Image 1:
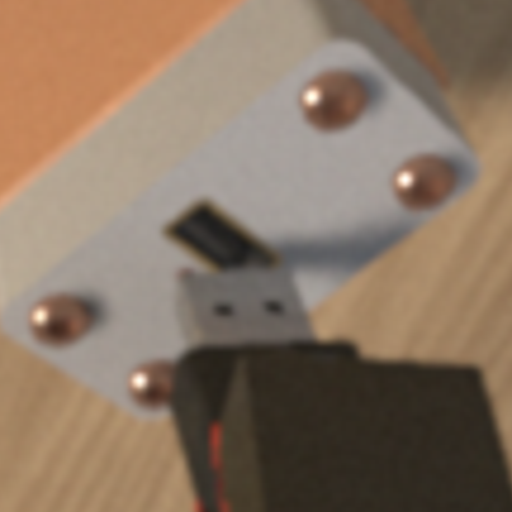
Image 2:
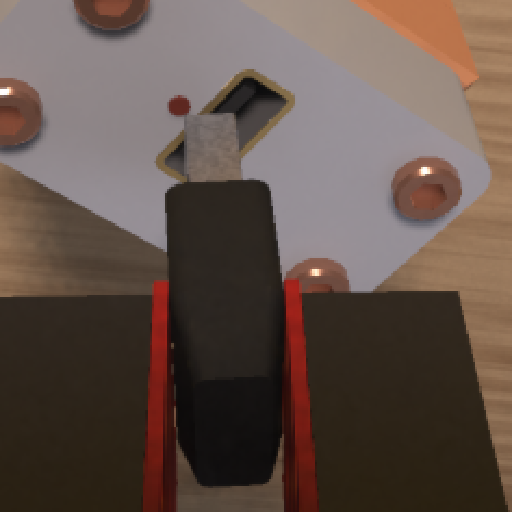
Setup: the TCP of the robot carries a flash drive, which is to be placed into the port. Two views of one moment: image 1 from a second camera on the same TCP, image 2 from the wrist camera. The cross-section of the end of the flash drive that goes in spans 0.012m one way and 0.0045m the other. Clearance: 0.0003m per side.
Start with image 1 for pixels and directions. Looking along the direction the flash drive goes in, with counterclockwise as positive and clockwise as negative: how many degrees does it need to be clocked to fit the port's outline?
-40°
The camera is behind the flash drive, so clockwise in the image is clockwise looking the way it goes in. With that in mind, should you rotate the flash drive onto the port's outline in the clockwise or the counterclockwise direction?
Rotate it in the clockwise direction.
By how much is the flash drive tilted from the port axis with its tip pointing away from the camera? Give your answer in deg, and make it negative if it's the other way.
-1
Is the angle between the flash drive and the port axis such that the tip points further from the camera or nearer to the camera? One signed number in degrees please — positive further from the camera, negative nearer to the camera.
-1
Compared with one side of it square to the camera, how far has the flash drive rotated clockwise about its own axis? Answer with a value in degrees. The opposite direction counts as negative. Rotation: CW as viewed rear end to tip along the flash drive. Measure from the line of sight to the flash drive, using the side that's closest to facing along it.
24
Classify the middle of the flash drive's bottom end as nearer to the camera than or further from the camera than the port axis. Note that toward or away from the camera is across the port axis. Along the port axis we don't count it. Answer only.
further
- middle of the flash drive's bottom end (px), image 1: [231, 285]
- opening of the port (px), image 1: [223, 245]
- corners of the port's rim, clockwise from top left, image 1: [166, 230], [203, 201], [278, 260], [242, 287]
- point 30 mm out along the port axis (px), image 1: [294, 466]
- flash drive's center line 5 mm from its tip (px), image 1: [243, 320]
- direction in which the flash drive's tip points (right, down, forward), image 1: [-0.19, -0.65, 0.73]
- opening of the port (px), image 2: [224, 131]
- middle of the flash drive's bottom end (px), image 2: [210, 164]
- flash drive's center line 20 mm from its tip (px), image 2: [225, 329]
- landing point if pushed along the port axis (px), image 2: [207, 134]
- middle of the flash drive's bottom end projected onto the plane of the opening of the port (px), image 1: [221, 257]
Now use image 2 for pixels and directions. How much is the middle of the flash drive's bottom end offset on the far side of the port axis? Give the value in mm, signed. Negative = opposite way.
0.0
